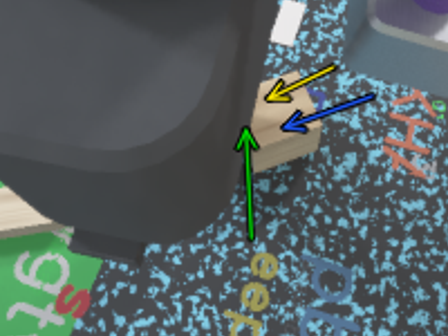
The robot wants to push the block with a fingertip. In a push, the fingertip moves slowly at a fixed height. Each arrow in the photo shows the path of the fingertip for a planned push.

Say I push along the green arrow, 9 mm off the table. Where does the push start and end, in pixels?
From (251, 239) to (245, 130)

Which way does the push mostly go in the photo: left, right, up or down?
up

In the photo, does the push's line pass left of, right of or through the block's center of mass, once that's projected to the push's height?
Left of it

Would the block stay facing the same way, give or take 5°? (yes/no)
no
